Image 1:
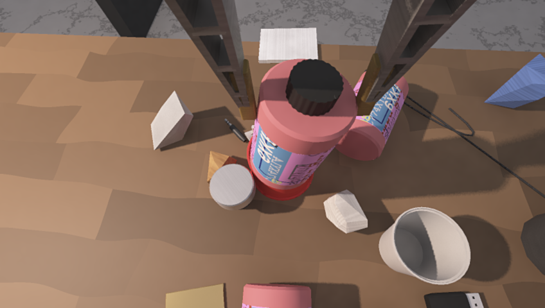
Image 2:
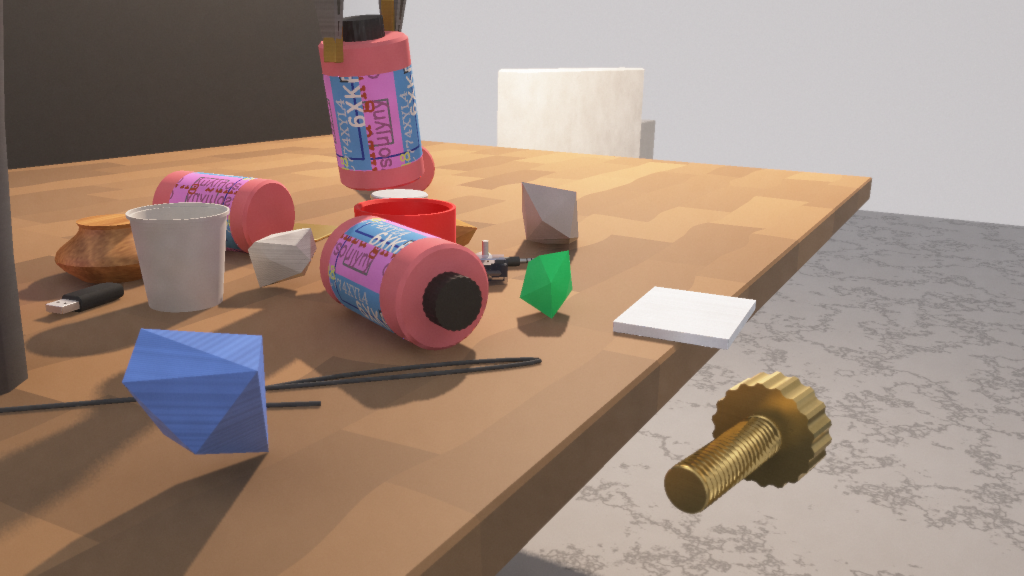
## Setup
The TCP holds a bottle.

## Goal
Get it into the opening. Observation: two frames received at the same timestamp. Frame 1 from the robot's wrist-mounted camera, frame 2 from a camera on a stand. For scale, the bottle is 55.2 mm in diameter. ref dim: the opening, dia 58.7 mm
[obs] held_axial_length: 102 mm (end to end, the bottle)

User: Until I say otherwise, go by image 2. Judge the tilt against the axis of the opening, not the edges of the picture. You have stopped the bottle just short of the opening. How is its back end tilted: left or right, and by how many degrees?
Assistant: Left, 7°
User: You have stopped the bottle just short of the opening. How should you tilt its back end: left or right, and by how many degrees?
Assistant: Right, 7°
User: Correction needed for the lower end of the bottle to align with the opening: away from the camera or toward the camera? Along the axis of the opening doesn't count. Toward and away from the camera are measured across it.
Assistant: Toward
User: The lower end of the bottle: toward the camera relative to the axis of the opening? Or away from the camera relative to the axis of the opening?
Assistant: Away
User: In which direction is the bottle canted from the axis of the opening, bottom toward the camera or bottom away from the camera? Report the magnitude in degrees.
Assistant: Away, 8°
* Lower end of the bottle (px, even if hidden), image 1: [282, 159]
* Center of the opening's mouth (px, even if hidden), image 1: [281, 151]
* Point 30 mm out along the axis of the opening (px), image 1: [280, 135]
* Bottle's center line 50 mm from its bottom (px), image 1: [294, 131]
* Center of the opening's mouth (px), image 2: [405, 206]
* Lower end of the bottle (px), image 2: [383, 178]
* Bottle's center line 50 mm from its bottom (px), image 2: [372, 102]
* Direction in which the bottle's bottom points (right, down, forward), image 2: [0.08, 0.90, 0.42]
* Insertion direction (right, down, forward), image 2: [-0.02, 0.96, 0.27]
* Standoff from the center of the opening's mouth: 17.3 mm
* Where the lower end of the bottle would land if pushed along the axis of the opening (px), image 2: [383, 204]
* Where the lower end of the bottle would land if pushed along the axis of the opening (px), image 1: [282, 167]
